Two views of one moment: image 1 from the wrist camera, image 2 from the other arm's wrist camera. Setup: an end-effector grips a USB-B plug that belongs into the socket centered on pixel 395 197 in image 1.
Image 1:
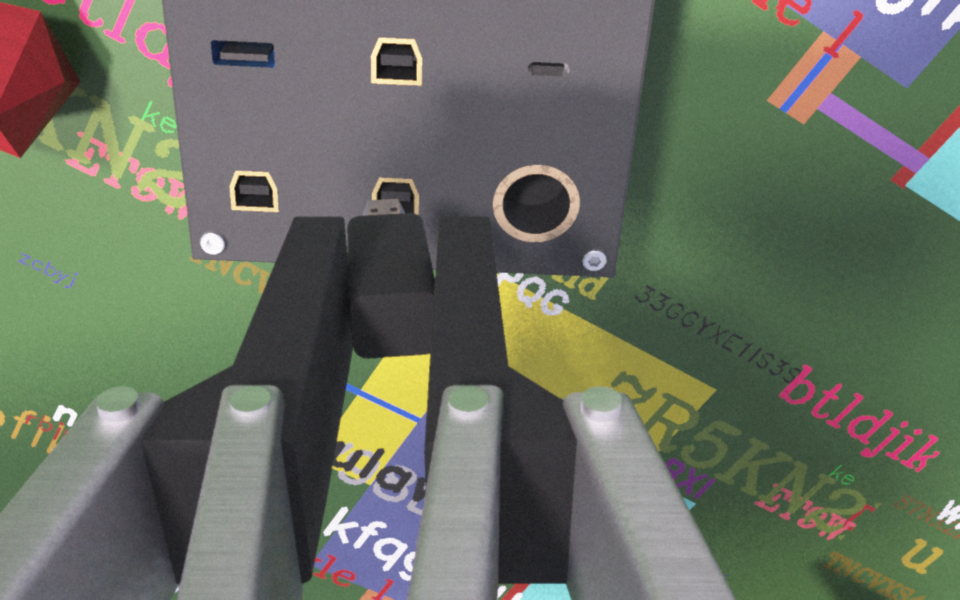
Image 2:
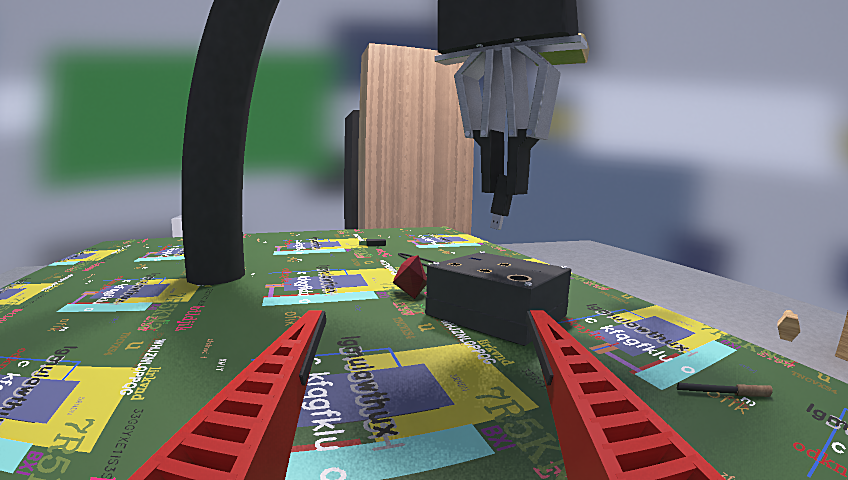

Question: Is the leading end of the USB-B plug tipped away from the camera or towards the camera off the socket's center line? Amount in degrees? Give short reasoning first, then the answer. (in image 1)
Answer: Leading end at (383, 217)
30 mm back along its center line: (391, 285)
If it were straight, that would be at (369, 305)
The difference has a component of 22.3 px towards the camera
At about 5.19 px/mm, that's 22.3 / 5.19 = 4.3 mm
Its rear end leans asin(4.3 / 30) = 8° that way, so its leading end points away from the camera
=> 8° away

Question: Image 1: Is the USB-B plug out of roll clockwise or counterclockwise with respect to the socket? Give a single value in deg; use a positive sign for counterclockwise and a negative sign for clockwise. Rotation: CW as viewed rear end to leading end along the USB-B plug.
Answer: 3

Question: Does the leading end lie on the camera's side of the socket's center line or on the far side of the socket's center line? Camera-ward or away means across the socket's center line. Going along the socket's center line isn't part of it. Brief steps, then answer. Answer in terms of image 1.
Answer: Image 1: leading end at (383, 217), socket at (395, 197)
Image 2: leading end at (496, 228), socket at (485, 270)
Let g be the gap along the axis, d the offset away from image 1's camera, and s the offset to the right in image 1
s ≈ -1.7 mm
In image 1 it looks 4.0 mm out along the axis: 0.46 g + 0.89 d + 0.01 s = 4.0
In image 2 it looks 34.8 mm out along the axis: 0.97 g - 0.19 d - 0.16 s = 34.8
Solving: g = 33.1 mm, d = -12.6 mm
=> Camera's side

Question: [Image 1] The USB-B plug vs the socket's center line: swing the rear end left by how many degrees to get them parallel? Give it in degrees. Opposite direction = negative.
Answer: 6
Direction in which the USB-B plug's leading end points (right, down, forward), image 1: [-0.12, -0.43, 0.89]
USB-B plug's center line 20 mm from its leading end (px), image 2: (501, 205)
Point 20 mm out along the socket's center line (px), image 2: (486, 246)
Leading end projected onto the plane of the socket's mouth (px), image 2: (493, 268)
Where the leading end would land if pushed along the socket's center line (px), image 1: (395, 143)
